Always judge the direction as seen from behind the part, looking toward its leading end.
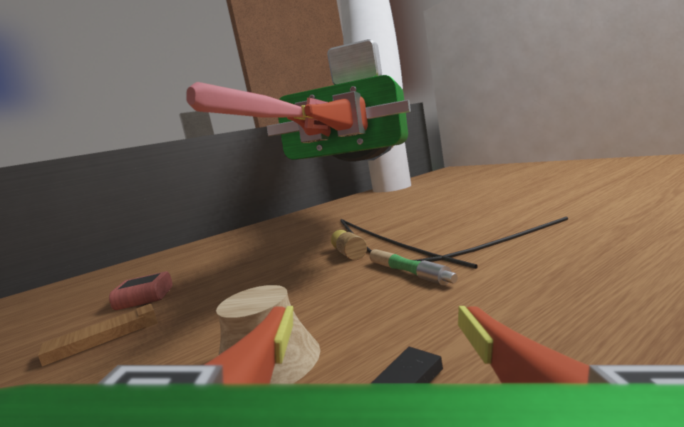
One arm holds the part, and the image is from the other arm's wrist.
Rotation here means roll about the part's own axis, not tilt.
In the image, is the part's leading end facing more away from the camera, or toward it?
toward
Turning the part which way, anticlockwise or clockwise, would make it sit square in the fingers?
clockwise
